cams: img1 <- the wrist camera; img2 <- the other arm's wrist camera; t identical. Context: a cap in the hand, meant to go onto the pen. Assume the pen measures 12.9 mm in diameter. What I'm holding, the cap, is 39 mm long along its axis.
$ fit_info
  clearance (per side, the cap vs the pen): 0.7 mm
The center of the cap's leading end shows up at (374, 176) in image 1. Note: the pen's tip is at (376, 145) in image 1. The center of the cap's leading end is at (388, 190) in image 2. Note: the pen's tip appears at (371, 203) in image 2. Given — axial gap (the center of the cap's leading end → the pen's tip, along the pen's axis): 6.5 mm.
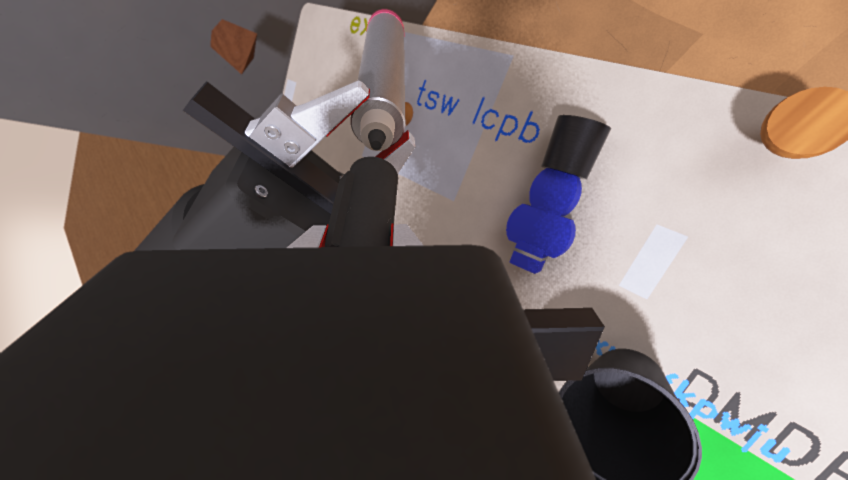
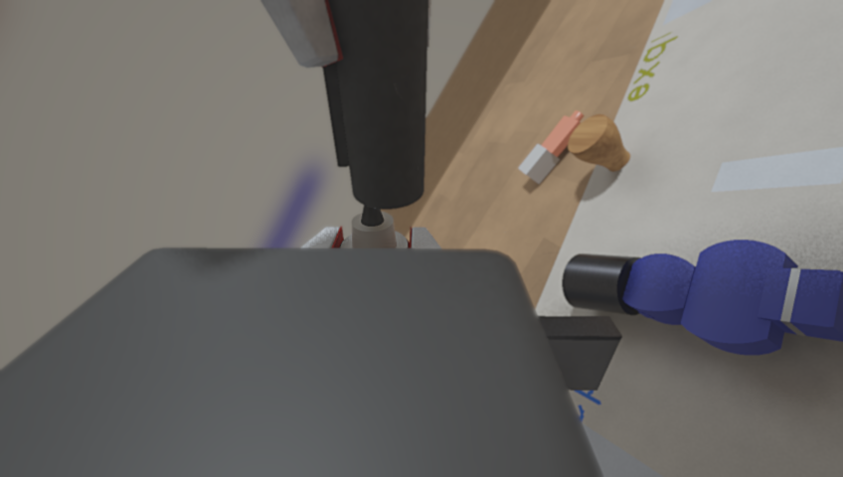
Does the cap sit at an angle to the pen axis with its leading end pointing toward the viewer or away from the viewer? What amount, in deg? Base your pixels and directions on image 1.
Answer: 4° toward
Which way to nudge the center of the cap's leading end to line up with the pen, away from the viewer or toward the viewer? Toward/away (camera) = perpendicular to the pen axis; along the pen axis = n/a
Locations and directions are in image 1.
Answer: Toward
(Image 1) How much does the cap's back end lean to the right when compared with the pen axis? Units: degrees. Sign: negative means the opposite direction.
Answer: -3
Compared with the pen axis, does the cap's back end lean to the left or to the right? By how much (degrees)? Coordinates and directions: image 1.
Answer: 3° left
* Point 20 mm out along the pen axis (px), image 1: (373, 181)
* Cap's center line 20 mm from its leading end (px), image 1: (367, 217)
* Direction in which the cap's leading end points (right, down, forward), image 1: [0.03, -0.80, 0.60]
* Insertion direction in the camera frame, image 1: [-0.03, -0.76, 0.65]
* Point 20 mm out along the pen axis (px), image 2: (364, 126)
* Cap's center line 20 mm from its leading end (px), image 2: (384, 104)
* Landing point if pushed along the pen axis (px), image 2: (389, 214)
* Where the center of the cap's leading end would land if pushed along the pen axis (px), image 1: (374, 165)
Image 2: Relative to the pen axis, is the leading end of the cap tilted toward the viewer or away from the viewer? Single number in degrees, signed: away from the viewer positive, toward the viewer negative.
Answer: 5
